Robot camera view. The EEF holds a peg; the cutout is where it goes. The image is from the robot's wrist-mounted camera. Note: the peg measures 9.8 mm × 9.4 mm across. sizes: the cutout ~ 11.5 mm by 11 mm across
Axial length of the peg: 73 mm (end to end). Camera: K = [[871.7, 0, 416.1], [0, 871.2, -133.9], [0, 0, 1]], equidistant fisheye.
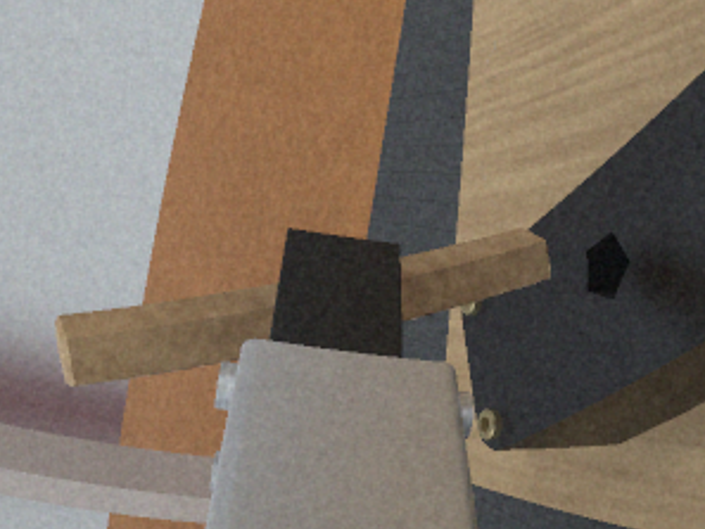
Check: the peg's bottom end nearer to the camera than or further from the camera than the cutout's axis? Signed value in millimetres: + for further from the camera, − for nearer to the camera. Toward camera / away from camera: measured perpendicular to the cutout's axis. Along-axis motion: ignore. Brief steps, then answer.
Tip at (535, 256), cutout at (605, 266)
Gap along the axis ≈ 11.8 mm
Pushed straight in, it lands at (593, 261)
Its miss has a component of 12.4 px further from the camera
Scale that way ≈ 3.77 px/mm
Offset = 12.4 / 3.77 = 3.3 mm
Answer: 3.3

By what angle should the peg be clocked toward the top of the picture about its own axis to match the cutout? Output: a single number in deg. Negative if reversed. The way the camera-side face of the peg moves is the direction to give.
-23

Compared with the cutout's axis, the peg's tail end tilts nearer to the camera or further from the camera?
nearer

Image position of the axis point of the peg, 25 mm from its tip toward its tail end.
(397, 293)

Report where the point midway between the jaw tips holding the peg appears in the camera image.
(333, 291)

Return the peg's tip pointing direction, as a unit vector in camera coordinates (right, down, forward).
[0.86, 0.01, 0.51]

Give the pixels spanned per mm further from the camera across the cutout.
3.8

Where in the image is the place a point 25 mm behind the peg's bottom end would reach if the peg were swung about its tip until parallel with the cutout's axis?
(393, 238)
